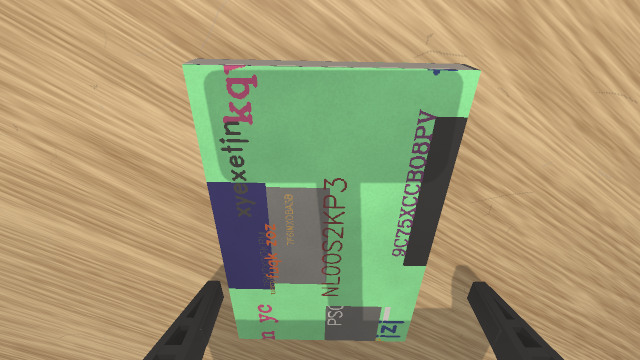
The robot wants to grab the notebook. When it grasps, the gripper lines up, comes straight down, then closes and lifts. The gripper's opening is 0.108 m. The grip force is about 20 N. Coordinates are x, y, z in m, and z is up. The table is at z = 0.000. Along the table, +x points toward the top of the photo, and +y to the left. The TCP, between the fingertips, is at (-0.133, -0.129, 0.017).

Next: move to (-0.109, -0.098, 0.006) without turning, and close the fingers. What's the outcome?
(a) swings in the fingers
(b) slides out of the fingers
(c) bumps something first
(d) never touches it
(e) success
c

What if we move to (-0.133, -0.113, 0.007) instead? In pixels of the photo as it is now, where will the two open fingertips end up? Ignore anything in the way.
(194, 271) and (425, 271)

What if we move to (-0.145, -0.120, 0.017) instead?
(207, 305) and (443, 307)

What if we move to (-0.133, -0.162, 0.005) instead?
(297, 268) and (528, 269)
